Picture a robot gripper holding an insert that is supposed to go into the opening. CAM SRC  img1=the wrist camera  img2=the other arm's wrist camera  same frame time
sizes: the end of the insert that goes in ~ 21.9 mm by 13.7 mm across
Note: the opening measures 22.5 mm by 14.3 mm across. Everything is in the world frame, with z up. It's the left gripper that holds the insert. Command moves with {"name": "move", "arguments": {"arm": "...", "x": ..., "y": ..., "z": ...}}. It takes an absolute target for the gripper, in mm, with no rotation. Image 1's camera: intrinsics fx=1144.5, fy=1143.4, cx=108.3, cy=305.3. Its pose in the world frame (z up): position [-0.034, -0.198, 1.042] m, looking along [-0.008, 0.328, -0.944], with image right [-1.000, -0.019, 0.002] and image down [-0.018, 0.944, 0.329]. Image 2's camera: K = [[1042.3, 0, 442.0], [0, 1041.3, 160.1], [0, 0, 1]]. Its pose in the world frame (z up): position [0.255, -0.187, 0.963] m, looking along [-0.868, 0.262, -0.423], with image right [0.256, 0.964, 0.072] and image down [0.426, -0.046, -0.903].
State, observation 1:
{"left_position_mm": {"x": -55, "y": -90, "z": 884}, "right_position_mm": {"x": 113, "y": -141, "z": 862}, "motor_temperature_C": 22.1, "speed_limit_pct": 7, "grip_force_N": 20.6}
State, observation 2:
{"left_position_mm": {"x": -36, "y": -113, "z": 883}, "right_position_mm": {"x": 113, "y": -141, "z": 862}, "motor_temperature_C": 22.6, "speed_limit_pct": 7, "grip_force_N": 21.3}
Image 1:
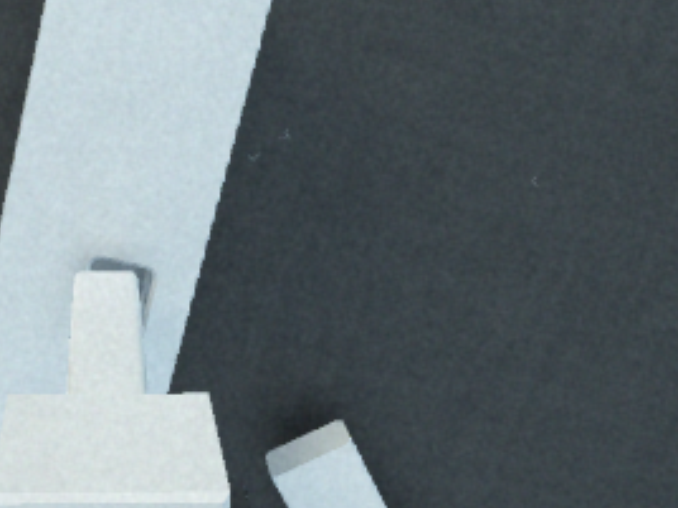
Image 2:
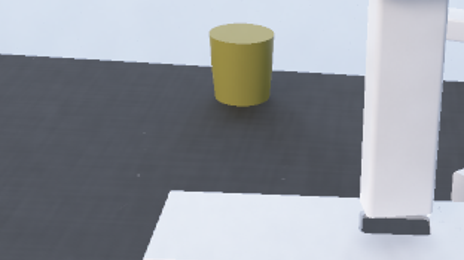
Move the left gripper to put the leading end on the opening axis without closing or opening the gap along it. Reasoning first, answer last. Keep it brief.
Now at {"x": -36, "y": -113, "z": 883}
Move by {"x": -2, "y": 1, "z": 0}
x: -36 - 2 = -38
y: -113 + 1 = -112
z: 883 + 0 = 883
So: {"name": "move", "arguments": {"arm": "left", "x": -38, "y": -112, "z": 883}}
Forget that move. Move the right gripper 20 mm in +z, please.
{"name": "move", "arguments": {"arm": "right", "x": 113, "y": -141, "z": 882}}
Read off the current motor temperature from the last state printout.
22.6 C
